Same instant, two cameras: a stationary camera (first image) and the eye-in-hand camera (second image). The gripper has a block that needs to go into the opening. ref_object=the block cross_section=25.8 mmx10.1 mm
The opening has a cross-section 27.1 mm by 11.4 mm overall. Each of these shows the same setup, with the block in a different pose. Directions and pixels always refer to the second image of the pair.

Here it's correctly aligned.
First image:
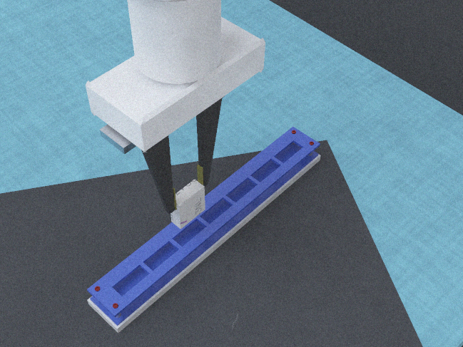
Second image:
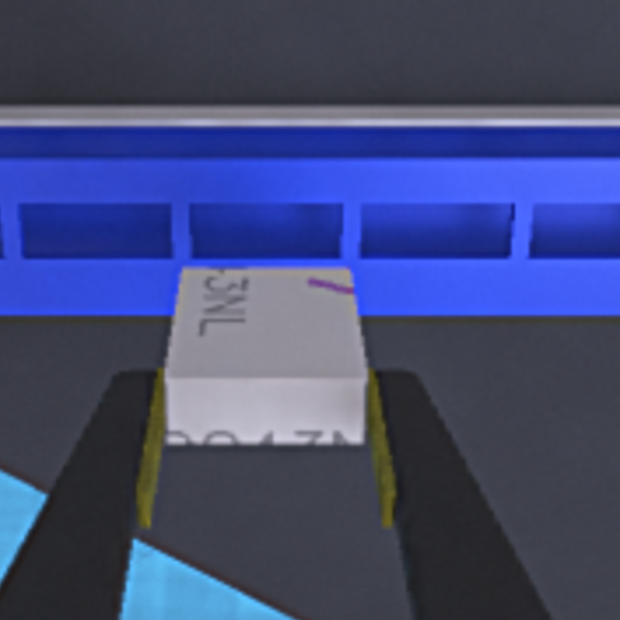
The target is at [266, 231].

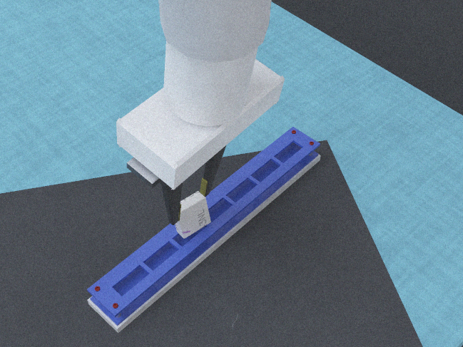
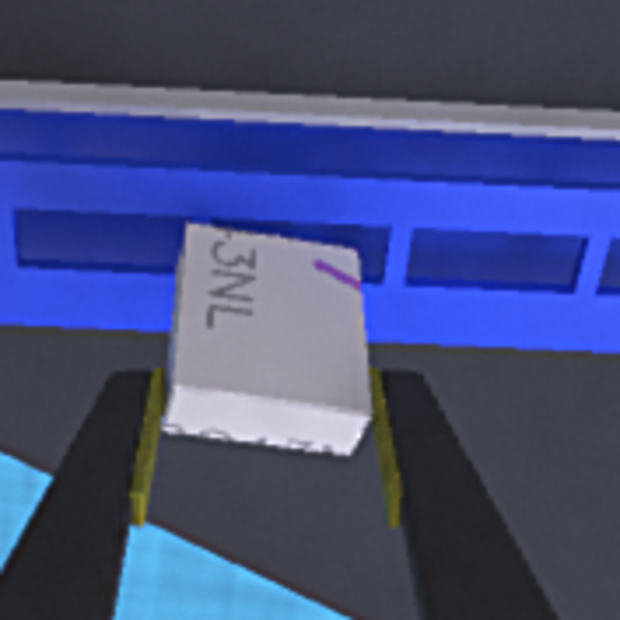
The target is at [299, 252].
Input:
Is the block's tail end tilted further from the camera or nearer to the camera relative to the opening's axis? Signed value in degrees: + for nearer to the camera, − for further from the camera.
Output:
-10

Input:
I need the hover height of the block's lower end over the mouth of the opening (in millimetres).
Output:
1.5 mm

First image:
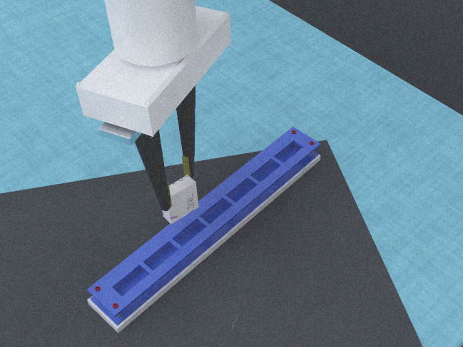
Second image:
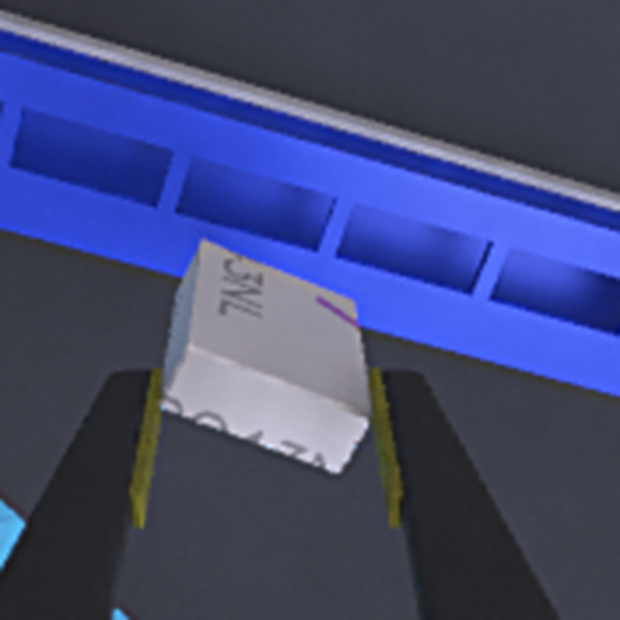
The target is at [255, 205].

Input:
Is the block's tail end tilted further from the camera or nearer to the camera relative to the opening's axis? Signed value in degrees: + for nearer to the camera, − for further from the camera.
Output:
-4

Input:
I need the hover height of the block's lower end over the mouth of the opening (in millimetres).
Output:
23.7 mm

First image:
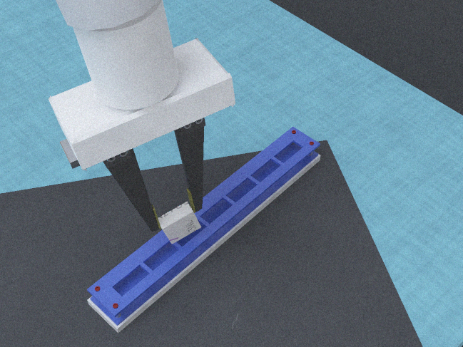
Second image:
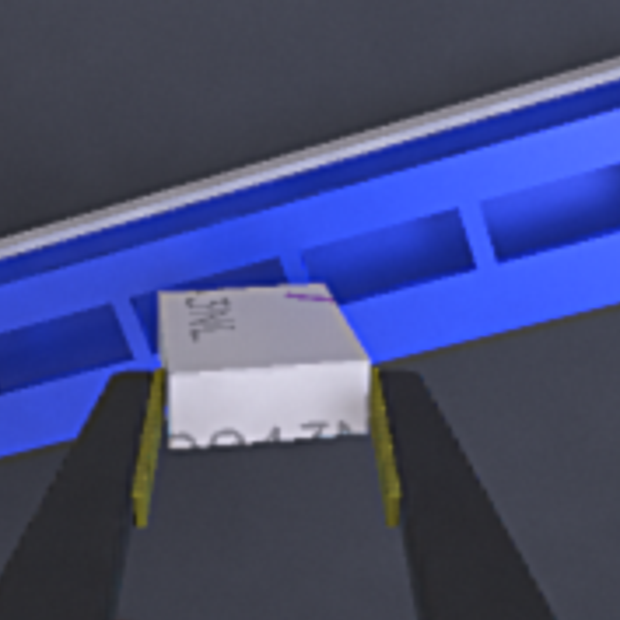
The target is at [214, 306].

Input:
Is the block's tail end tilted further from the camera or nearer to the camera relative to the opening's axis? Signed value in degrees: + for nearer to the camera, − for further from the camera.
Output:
+9

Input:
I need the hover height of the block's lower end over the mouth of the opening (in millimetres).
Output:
10.0 mm

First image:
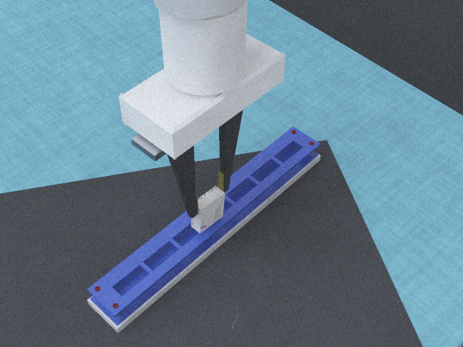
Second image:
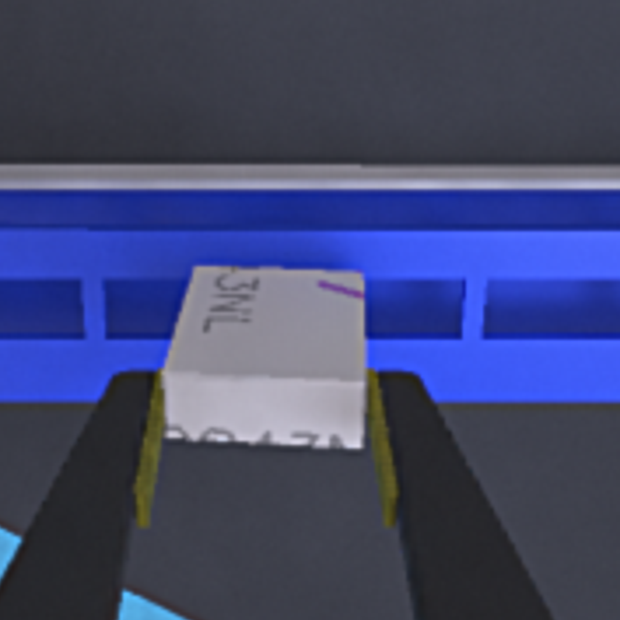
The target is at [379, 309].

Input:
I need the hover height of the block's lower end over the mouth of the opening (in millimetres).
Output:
1.7 mm
